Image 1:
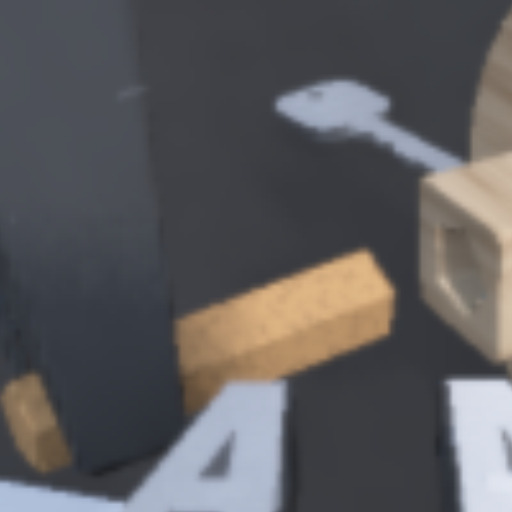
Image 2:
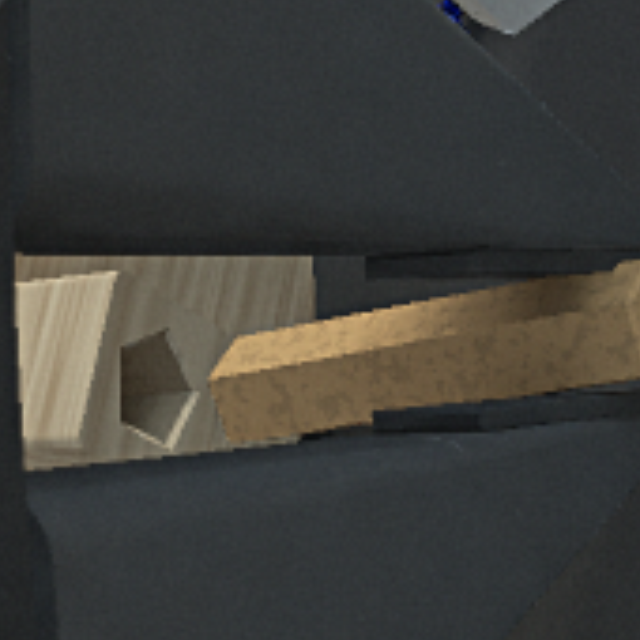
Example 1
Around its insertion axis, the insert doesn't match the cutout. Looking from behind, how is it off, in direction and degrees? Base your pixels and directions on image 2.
Counter-clockwise by 24°
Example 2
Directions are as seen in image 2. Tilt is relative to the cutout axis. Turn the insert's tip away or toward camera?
away
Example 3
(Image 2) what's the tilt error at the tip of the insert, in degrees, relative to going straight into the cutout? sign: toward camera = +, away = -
+3°
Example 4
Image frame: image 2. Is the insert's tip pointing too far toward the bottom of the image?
Yes
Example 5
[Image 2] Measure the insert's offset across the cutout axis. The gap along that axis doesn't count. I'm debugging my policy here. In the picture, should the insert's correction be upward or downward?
Upward
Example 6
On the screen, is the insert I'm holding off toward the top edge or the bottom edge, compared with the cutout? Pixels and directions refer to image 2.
bottom
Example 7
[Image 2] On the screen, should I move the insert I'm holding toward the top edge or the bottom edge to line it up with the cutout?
top
